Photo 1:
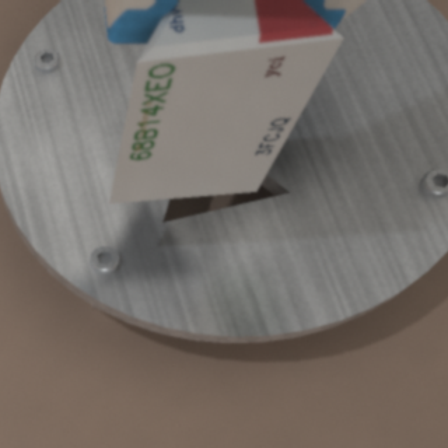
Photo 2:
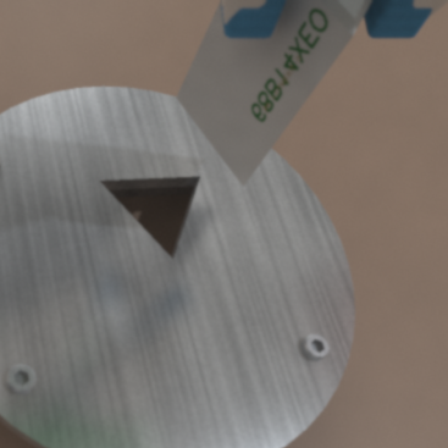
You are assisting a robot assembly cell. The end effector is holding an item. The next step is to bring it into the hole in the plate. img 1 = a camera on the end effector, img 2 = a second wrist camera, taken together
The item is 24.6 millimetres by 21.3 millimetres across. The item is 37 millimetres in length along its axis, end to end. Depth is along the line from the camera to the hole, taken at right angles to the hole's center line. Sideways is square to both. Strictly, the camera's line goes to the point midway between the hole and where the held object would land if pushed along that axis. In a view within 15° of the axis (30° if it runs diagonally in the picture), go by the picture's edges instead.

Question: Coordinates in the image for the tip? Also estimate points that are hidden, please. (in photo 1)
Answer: (176, 166)

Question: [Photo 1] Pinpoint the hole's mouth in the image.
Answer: (214, 177)

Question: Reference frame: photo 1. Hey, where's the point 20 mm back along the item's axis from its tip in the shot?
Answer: (201, 91)

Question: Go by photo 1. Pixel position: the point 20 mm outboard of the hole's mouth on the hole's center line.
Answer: (243, 113)

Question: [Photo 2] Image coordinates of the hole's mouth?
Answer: (157, 204)

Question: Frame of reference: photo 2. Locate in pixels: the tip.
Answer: (233, 134)

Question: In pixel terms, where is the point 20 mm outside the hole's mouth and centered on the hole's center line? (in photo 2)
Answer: (190, 144)

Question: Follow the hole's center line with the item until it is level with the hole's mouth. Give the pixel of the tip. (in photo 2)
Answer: (202, 183)

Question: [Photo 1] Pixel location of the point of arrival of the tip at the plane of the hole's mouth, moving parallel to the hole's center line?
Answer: (160, 213)

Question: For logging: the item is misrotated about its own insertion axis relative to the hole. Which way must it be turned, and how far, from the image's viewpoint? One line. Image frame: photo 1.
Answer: counterclockwise 10 degrees

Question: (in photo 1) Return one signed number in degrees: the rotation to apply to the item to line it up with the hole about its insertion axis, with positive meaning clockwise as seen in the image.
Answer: -10

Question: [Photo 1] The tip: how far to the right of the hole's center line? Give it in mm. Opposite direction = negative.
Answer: -7

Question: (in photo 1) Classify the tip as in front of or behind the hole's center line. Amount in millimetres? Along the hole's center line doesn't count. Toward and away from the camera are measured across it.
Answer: 11 mm in front

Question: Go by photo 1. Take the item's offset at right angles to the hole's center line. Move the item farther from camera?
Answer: Yes

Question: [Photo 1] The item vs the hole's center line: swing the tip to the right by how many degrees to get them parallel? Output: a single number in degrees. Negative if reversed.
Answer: 0

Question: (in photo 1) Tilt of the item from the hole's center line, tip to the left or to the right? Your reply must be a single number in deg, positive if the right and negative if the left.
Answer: 0

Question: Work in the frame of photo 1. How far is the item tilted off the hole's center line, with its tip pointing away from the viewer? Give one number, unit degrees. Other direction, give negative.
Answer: 0

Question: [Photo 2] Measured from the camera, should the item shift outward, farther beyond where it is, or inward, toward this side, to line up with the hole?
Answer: Inward
